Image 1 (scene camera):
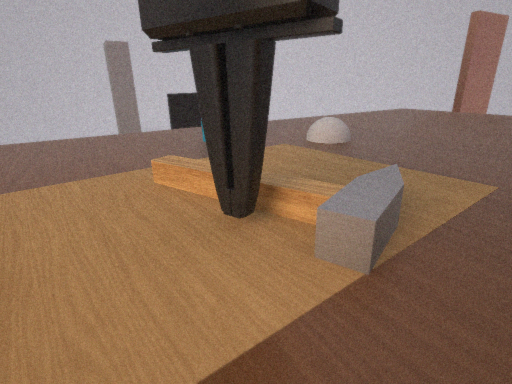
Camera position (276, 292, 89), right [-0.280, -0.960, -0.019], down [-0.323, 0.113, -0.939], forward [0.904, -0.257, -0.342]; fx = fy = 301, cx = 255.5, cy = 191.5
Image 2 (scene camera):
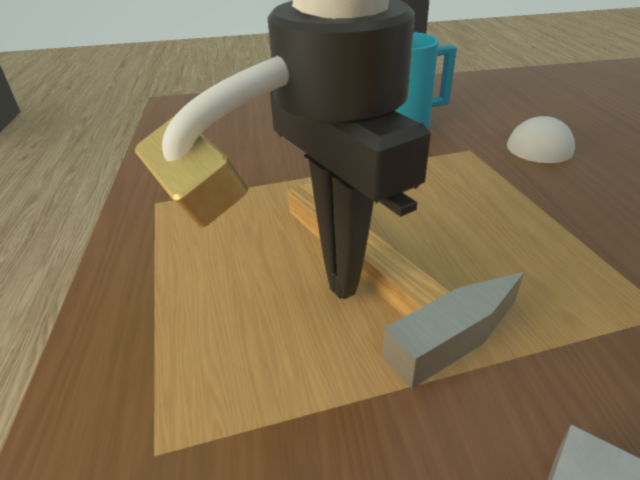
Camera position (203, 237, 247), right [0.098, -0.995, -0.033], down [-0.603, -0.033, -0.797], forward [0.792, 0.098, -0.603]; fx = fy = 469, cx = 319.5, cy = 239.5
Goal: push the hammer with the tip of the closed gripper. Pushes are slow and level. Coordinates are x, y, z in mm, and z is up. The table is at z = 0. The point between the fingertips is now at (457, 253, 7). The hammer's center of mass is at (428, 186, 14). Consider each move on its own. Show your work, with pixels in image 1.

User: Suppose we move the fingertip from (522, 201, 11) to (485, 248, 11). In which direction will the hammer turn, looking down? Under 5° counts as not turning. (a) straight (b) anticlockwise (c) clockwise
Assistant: Center of mass: (351, 206)
Path: (277, 173) to (235, 192)
Looking along the push, its line passes 83 mm right of the center of mass.
Pushing on the right turns it counterclockwise.
Answer: b

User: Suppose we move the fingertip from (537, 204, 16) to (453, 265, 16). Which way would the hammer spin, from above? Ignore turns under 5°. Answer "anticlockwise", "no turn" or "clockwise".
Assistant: Center of mass: (351, 206)
Path: (269, 165) to (220, 205)
Looking along the push, its line passes 78 mm right of the center of mass.
Pushing on the right turns it counterclockwise.
Answer: anticlockwise

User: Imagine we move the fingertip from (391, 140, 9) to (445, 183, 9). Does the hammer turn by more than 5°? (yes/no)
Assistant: Center of mass: (351, 206)
Path: (460, 228) to (341, 203)
Looking along the push, its line passes 14 mm right of the center of mass.
Pushing on the right turns it counterclockwise.
Answer: yes
